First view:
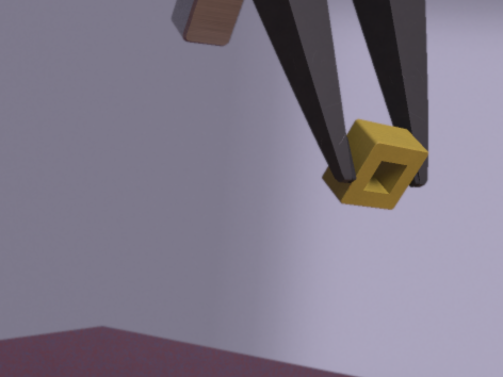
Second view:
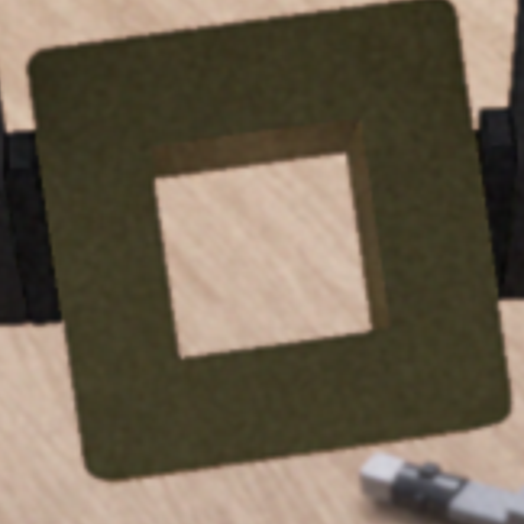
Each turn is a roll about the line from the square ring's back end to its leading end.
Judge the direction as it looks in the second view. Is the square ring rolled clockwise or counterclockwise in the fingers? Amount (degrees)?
counterclockwise, 5°

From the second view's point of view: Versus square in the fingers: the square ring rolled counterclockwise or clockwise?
counterclockwise

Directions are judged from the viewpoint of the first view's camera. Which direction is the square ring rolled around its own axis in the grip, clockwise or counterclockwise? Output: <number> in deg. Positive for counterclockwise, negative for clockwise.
-5

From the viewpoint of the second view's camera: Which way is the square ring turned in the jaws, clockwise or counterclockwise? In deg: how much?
counterclockwise, 5°
